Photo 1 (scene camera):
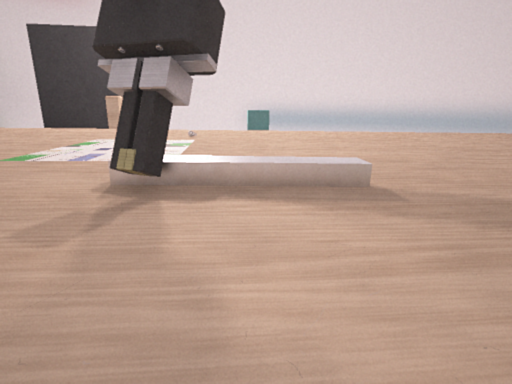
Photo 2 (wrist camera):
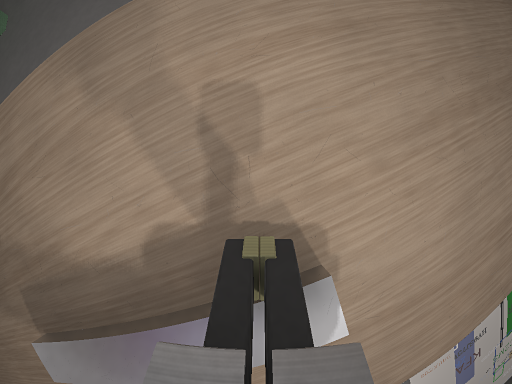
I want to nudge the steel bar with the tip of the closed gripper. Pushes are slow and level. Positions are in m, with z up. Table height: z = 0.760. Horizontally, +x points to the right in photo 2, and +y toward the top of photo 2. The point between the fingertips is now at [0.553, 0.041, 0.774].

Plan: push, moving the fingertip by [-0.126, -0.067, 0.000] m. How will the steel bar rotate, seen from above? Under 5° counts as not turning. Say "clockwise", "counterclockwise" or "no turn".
no turn

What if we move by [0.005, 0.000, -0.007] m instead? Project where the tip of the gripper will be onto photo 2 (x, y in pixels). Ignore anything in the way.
[268, 255]

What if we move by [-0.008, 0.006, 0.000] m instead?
[241, 247]

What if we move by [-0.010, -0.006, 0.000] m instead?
[239, 270]
